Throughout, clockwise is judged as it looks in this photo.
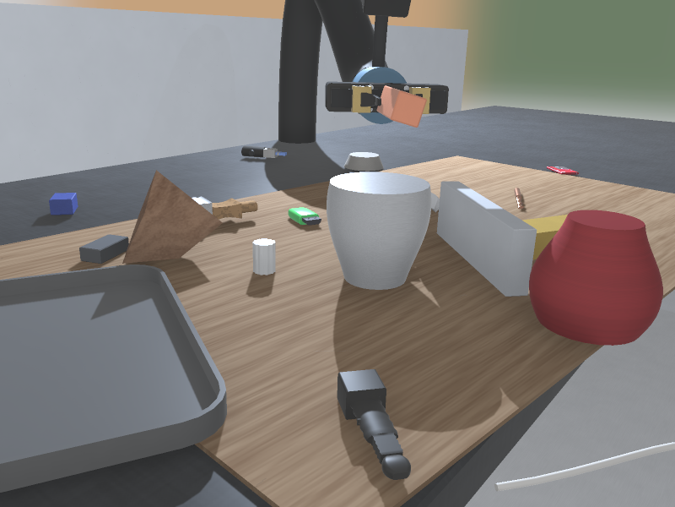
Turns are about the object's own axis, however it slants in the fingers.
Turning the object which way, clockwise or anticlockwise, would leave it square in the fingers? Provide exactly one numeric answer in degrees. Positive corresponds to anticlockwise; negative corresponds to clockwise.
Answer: 15.5
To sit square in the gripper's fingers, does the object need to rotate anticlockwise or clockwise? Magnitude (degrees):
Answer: anticlockwise, 15.5°
